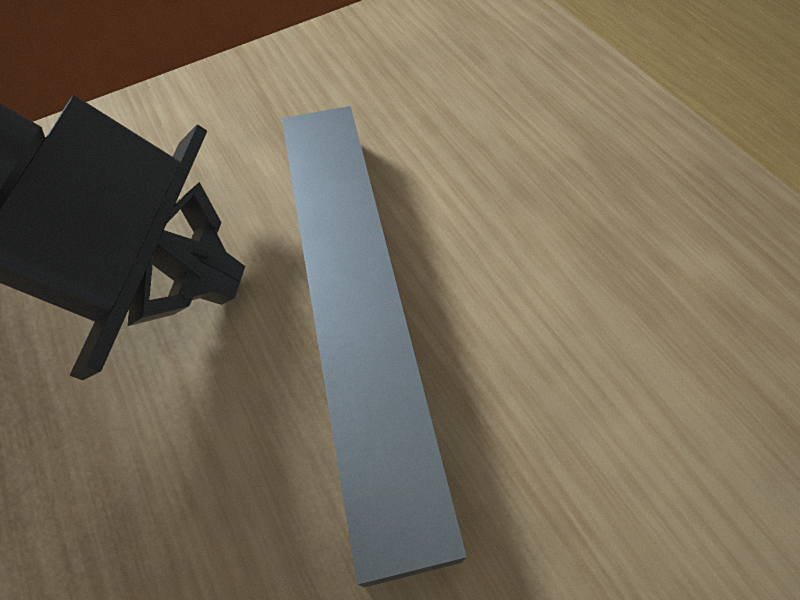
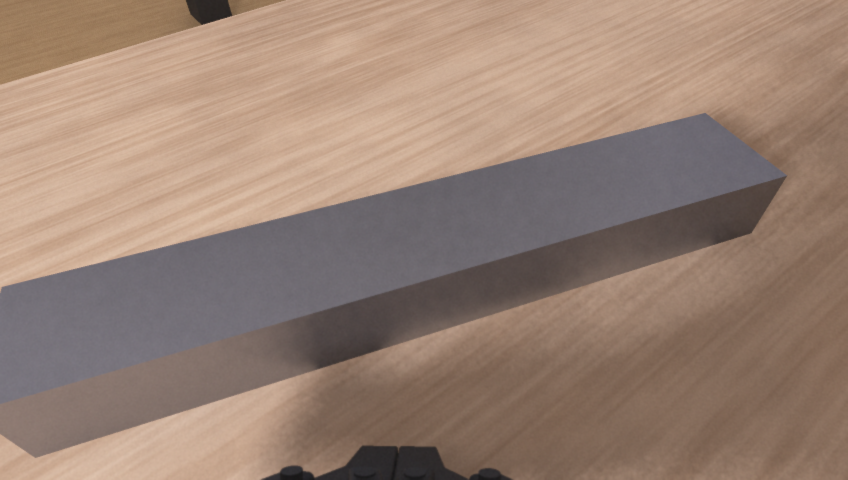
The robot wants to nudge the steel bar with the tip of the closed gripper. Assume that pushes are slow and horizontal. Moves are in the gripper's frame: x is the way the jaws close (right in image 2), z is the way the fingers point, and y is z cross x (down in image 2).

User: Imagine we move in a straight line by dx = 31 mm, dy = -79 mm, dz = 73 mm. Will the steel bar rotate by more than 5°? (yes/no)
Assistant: yes

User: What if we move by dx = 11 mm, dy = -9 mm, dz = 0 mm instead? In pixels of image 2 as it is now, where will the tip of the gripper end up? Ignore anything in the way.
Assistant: [442, 437]

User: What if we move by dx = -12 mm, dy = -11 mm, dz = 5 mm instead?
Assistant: [352, 423]

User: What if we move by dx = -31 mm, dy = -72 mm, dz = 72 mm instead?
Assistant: [332, 204]
